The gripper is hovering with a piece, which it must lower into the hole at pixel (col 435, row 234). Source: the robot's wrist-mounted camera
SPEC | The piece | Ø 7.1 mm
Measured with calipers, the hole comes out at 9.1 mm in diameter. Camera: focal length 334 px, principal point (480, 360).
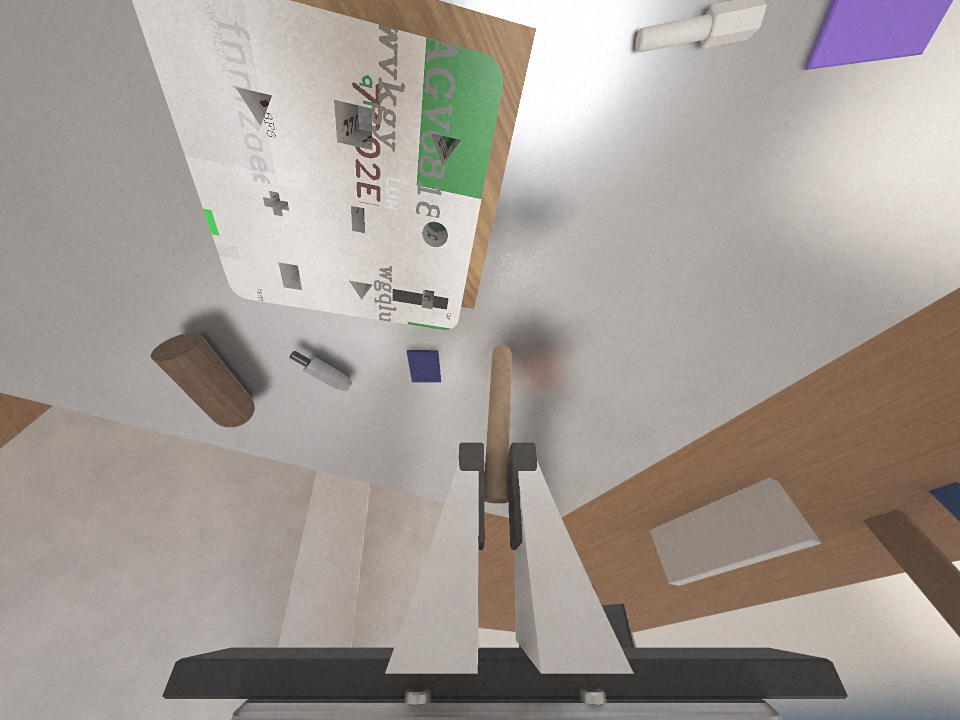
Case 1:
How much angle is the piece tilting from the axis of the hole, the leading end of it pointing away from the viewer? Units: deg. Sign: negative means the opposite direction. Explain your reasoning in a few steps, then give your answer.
If it were straight, the piece would be seen about 40° from end-on
It's seen about 54° from end-on
Its tail end leans 54 - 40 = 14° away from the viewer, so its leading end points toward the viewer
So: -14
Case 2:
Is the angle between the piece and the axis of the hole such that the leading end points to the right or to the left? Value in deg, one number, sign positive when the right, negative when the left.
4
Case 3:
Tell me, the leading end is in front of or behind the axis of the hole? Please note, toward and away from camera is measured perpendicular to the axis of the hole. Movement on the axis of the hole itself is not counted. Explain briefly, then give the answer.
Leading end at (502, 347), hole at (435, 234)
Gap along the axis ≈ 22.3 mm
Pushed straight in, it lands at (499, 313)
Its miss has a component of 74.5 px away from the viewer
Scale that way ≈ 2.34 px/mm
Offset = 74.5 / 2.34 = 31.8 mm
So: behind
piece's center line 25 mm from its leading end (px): (499, 408)
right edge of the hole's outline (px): (447, 235)
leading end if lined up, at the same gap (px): (428, 263)
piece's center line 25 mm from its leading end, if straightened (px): (506, 398)
